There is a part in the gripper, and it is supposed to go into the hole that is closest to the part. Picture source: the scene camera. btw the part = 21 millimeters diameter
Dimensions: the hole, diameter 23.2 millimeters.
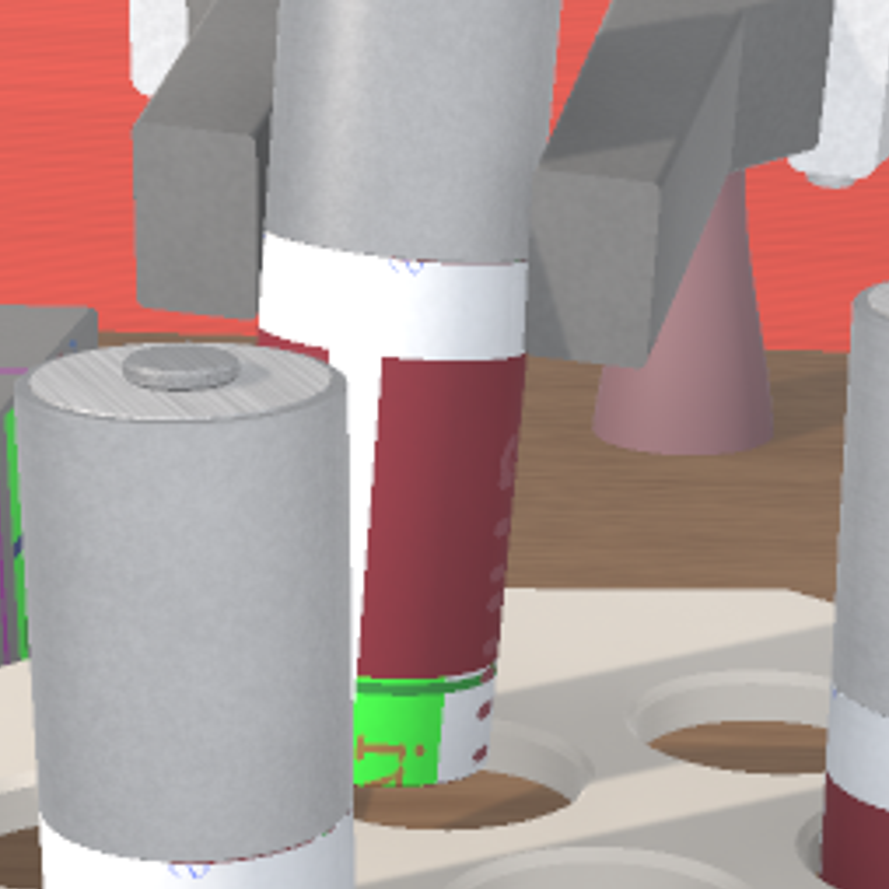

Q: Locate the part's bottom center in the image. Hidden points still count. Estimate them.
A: (359, 749)

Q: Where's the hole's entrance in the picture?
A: (443, 770)

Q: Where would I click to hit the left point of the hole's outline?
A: (302, 770)

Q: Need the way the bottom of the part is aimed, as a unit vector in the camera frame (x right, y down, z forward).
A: [-0.10, 0.94, 0.32]

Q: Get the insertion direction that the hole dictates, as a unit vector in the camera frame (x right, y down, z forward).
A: [-0.02, 0.92, 0.40]

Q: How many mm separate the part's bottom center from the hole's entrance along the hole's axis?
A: 2.2 mm

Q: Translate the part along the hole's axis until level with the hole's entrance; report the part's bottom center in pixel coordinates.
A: (360, 775)

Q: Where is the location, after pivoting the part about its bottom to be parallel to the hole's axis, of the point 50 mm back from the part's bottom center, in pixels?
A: (352, 126)

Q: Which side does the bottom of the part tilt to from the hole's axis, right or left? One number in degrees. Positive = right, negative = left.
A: -5

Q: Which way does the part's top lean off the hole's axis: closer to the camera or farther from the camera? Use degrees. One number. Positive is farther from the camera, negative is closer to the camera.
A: 4

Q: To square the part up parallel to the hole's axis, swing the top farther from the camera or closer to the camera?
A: Closer

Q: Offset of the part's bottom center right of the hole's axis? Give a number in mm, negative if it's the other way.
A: -6.8

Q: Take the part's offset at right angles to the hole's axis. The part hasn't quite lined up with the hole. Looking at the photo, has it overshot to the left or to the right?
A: It has overshot to the left.
